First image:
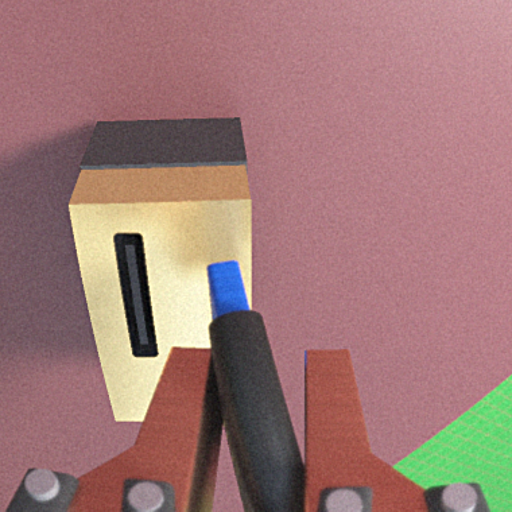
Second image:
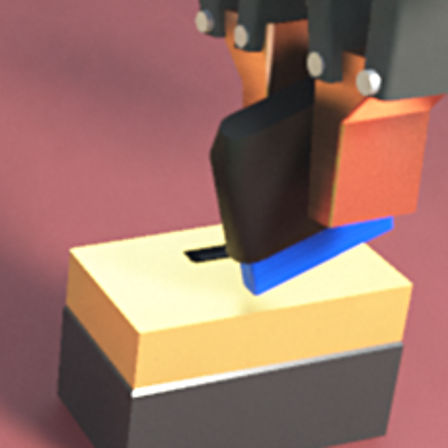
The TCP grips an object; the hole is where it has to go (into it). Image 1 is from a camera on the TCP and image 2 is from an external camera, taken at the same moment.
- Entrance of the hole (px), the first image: [136, 300]
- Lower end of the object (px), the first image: [225, 309]
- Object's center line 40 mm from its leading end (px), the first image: [273, 502]
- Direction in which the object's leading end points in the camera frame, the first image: [-0.26, -0.69, 0.68]
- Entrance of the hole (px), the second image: [255, 246]
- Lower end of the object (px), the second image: [317, 255]
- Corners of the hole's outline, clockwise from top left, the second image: [180, 251], [316, 228], [331, 241], [193, 264]
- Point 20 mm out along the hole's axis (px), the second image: [266, 168]
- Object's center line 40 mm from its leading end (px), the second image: [299, 116]
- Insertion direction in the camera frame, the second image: [0.01, 0.88, 0.47]
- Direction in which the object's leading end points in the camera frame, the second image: [0.29, 0.72, 0.63]
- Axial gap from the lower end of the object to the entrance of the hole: 7.7 mm
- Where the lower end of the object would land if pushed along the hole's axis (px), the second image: [312, 285]
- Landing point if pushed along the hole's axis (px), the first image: [223, 285]

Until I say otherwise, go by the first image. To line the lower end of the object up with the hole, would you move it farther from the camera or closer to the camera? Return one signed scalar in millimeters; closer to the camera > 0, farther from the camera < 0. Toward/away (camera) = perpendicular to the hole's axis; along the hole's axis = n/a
-4.9

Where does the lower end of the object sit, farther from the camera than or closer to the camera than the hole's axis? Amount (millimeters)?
Closer, 4.9 mm

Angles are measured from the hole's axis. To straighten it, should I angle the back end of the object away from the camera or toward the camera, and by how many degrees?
Toward the camera, 18.6 degrees

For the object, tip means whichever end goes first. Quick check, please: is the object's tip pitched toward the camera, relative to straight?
Yes

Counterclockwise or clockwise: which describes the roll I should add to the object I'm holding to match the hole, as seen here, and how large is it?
Clockwise, 2.5°.

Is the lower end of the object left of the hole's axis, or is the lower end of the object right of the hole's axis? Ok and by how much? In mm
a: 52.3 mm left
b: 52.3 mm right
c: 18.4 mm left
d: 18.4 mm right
d

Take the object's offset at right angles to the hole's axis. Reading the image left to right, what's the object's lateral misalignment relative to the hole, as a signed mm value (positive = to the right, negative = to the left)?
+18.4 mm
